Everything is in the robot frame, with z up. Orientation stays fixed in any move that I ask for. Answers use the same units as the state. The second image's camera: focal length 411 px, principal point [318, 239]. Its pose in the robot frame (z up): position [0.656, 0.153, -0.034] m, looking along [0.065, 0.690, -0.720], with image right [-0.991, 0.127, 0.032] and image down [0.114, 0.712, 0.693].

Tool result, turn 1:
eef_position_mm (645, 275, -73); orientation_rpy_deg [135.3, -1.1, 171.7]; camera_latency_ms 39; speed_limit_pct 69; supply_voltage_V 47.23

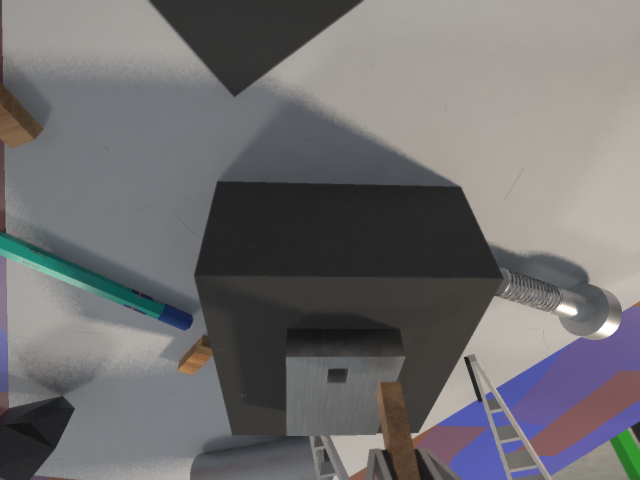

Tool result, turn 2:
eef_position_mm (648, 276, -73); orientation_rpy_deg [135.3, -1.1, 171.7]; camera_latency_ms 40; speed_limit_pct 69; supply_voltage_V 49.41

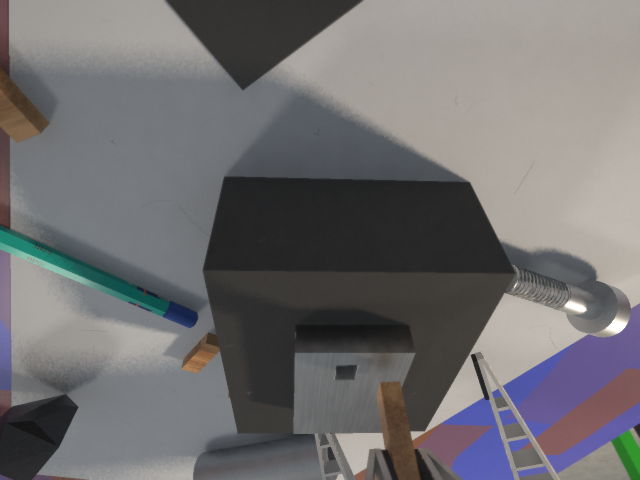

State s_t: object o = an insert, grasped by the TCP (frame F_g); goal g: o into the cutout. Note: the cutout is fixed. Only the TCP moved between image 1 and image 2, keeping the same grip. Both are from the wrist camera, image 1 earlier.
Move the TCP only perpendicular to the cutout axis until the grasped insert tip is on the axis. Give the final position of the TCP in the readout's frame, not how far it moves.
(660, 273, -73)
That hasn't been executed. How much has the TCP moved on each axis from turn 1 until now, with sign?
(3, 1, 0)
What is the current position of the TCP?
(648, 276, -73)
